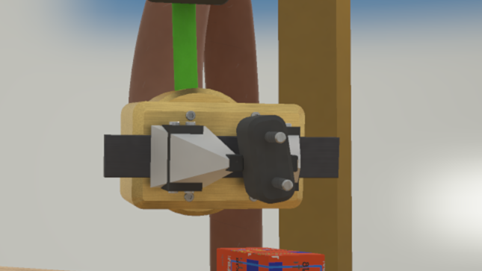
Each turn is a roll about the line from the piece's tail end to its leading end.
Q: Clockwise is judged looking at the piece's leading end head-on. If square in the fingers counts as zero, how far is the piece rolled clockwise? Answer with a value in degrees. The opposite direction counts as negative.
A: -10

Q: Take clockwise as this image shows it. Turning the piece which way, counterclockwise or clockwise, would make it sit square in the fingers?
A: clockwise
